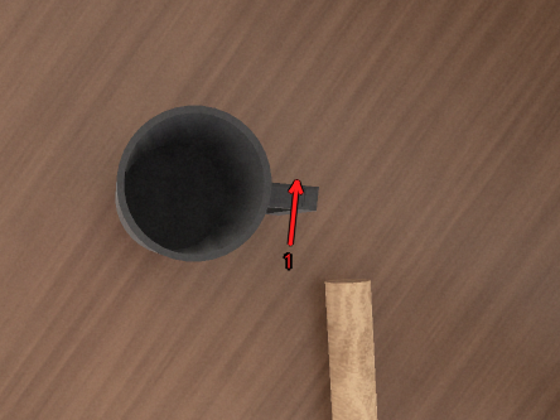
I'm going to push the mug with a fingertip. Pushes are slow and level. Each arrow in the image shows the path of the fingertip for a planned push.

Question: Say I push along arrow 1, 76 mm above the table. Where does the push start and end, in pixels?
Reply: From [290, 243] to [297, 182]

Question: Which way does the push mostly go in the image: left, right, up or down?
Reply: up

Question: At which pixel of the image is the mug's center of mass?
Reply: [191, 194]

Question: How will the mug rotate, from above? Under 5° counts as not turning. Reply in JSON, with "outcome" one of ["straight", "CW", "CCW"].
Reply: {"outcome": "CCW"}
